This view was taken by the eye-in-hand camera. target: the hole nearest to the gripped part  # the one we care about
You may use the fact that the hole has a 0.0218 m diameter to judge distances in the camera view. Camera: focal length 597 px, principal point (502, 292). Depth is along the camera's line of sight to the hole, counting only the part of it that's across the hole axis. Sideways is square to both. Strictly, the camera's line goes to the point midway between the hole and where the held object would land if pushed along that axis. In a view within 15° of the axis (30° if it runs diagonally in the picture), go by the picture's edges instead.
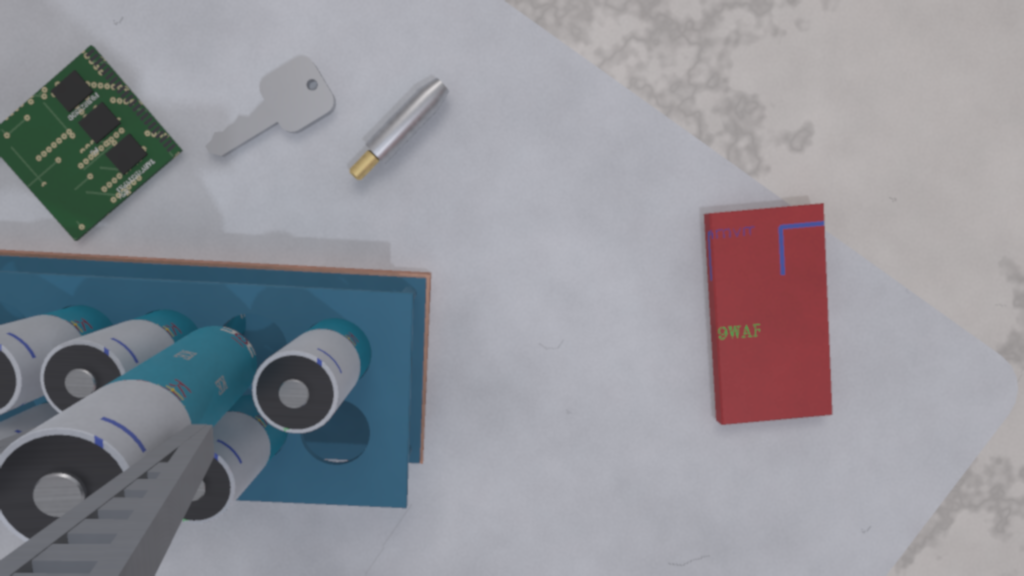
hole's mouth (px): (251, 348)
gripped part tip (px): (216, 363)
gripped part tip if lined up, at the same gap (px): (221, 367)
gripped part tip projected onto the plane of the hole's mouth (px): (248, 344)
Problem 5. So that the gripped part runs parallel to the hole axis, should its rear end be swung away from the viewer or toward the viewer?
away
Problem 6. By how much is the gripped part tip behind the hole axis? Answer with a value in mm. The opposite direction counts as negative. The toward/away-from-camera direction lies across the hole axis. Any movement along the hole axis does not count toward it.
0.3
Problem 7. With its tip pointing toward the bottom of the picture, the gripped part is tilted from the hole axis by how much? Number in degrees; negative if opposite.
-3.9
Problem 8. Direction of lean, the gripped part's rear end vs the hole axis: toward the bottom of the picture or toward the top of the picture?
down
